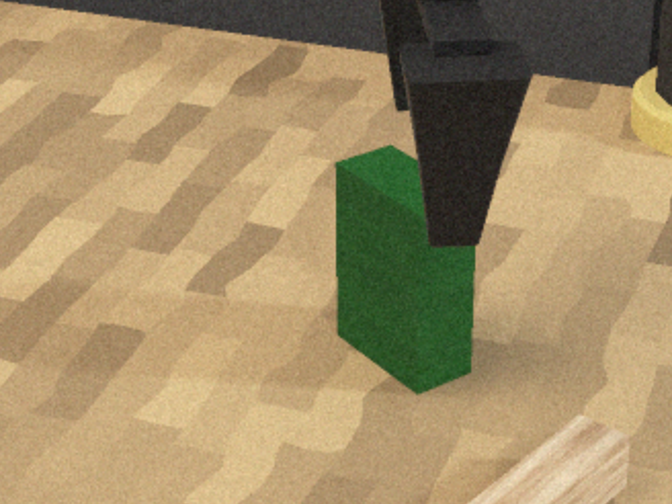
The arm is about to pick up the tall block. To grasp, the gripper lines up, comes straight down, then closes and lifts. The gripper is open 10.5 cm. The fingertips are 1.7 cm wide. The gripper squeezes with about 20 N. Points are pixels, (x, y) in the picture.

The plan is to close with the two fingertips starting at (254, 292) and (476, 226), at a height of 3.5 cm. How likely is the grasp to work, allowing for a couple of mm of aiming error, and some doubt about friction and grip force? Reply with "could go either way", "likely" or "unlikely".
likely
